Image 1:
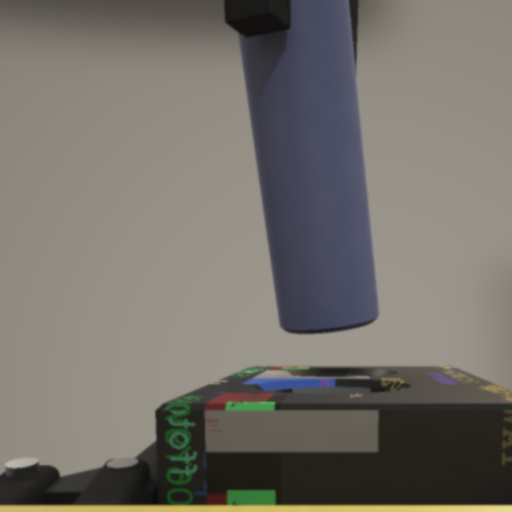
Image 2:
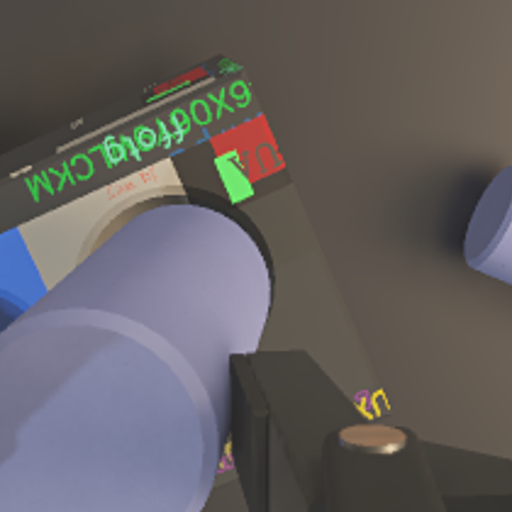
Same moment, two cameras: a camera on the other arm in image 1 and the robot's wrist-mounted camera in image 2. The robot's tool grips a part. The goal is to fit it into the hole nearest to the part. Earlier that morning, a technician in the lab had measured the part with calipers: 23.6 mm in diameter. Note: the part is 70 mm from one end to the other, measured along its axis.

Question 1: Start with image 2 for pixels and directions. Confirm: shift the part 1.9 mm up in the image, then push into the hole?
Not yet. That move goes the wrong way. Swing the part's rear end 11 degrees right, pivoting on its tip. Move the part 1.9 mm down in the image. Then slide it straight in.
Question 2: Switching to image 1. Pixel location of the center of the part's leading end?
[330, 324]
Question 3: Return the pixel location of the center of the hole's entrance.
[336, 372]
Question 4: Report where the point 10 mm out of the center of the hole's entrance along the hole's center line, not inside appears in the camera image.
[336, 329]
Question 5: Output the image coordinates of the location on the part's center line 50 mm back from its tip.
[302, 94]
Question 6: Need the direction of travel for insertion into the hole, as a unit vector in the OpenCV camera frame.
[0.00, 0.99, 0.11]
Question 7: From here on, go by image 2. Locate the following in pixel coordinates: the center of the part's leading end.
[182, 289]
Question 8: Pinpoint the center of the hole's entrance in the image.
[174, 285]
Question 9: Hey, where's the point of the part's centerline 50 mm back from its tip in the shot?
[120, 385]
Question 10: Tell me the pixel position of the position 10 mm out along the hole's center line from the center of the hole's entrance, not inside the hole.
[178, 301]
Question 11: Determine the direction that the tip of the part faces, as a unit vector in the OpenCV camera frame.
[0.20, -0.19, 0.96]
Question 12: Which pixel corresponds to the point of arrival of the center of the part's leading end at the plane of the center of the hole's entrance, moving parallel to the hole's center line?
[177, 272]
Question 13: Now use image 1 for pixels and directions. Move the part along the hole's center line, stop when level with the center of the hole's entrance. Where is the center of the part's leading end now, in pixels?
[330, 371]
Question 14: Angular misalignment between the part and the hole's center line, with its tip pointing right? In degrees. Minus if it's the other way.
7
